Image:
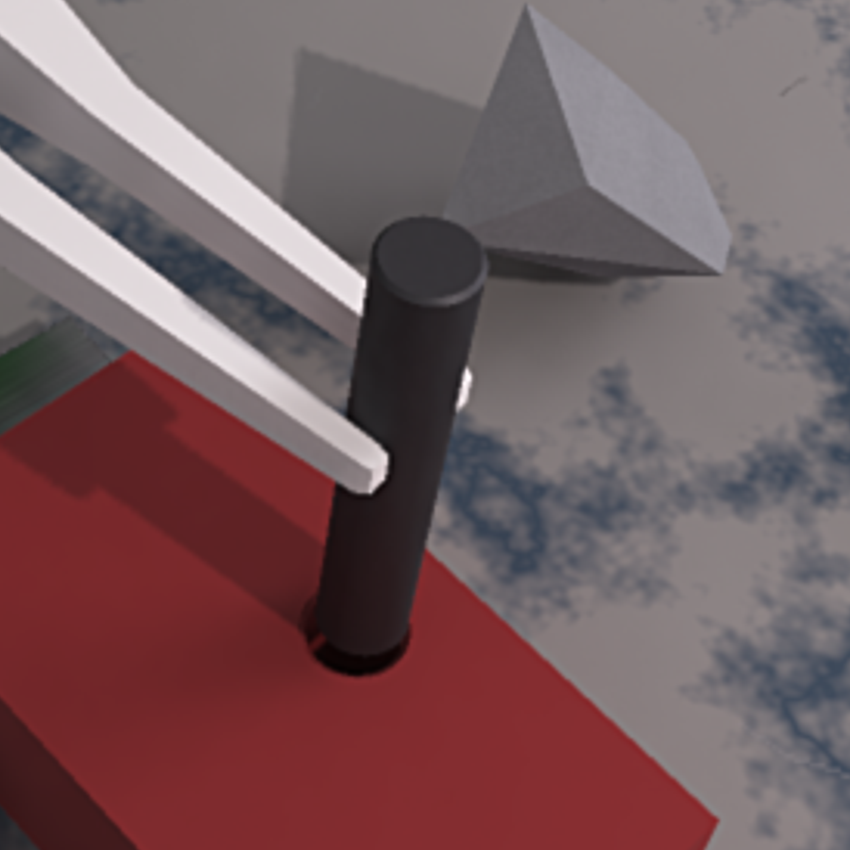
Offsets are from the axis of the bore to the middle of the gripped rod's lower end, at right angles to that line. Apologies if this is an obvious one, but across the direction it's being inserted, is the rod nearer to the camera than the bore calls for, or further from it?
further
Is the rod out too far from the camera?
Yes
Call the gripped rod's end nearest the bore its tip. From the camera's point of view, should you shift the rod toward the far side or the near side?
The near side
